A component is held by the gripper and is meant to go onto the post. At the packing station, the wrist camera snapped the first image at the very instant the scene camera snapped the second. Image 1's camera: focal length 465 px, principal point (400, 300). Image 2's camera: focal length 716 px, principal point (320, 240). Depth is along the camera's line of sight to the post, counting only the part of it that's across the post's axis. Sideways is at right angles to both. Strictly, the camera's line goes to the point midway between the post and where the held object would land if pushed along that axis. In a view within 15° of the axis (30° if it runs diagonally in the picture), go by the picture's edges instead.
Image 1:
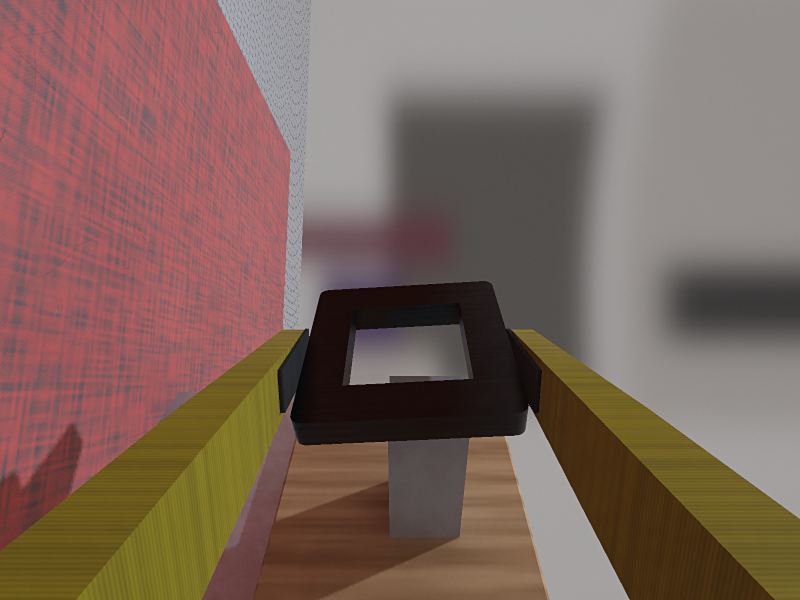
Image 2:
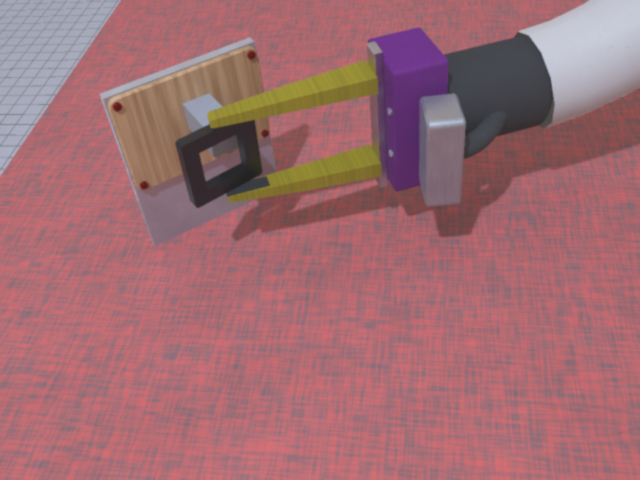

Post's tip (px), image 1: (427, 400)
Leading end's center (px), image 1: (408, 362)
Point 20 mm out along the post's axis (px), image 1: (429, 337)
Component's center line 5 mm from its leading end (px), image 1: (407, 348)
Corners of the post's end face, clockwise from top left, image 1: (389, 376), (461, 376), (470, 428), (387, 428)
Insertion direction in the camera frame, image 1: [0.00, 0.87, 0.49]
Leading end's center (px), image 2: (217, 155)
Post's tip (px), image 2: (225, 139)
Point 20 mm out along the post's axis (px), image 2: (239, 154)
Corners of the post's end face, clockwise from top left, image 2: (208, 133), (236, 121), (241, 146), (215, 157)
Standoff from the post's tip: 5 mm
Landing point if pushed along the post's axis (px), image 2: (214, 151)
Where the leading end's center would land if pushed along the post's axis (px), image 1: (408, 377)
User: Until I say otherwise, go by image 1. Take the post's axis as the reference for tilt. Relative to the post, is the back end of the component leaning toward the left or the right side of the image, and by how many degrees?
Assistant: Toward the left side, 4 degrees
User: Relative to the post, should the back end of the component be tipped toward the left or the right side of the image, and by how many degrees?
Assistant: Toward the right side, 4 degrees
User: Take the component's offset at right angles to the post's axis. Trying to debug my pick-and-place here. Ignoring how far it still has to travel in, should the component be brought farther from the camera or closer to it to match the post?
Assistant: Closer
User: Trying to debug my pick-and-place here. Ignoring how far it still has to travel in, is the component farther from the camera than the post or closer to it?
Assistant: Farther
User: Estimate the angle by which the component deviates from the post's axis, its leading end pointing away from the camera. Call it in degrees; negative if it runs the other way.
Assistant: 6
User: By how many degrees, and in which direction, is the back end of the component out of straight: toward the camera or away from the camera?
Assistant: 6°, toward the camera
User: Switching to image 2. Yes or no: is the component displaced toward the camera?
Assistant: No
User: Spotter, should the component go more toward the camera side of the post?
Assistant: Yes
